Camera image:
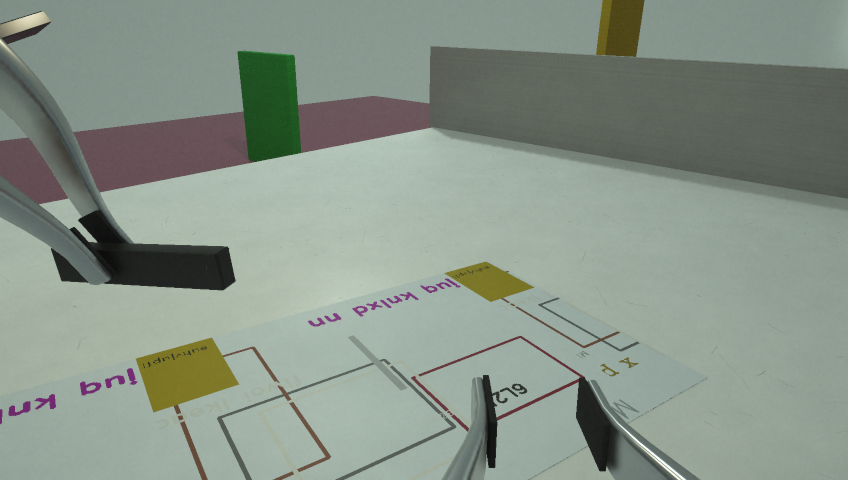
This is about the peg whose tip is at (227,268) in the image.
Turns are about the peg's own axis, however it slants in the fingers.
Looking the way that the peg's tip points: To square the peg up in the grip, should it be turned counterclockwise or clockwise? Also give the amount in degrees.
14 deg clockwise
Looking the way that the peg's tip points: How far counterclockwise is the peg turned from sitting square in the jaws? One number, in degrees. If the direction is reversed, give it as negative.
14
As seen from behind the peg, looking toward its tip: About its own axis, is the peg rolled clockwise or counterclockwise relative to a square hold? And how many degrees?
14 deg counterclockwise
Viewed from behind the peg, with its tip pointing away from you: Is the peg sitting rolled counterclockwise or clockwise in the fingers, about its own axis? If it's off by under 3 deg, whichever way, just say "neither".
counterclockwise
